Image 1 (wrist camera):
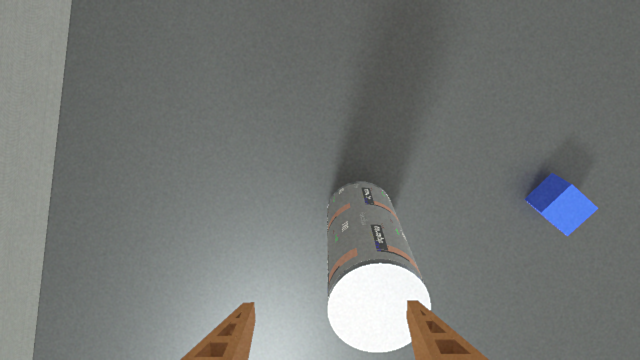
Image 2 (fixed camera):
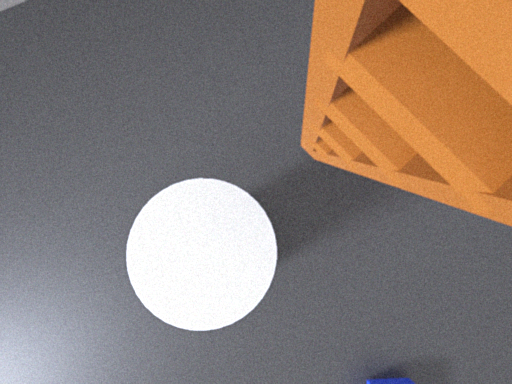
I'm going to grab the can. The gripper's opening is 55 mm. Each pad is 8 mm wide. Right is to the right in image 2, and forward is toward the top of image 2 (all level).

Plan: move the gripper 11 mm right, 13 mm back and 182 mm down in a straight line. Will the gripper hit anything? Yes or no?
Yes
